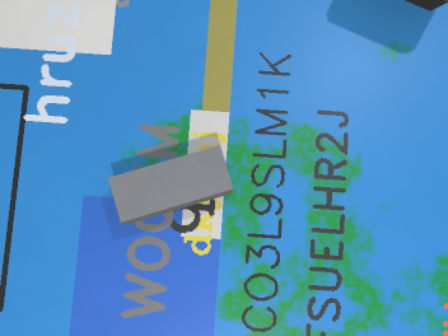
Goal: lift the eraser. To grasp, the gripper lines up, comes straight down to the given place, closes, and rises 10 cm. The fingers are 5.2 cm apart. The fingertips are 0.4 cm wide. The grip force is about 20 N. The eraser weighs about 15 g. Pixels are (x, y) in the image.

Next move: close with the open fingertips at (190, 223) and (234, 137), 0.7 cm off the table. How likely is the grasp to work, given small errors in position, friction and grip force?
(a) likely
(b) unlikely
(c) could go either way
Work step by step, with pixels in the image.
Way in: clear.
The fingers overlap it by 0.7 cm from their tips.
They meet a corner or a slope.
That's too steep for friction to hold.
Answer: b
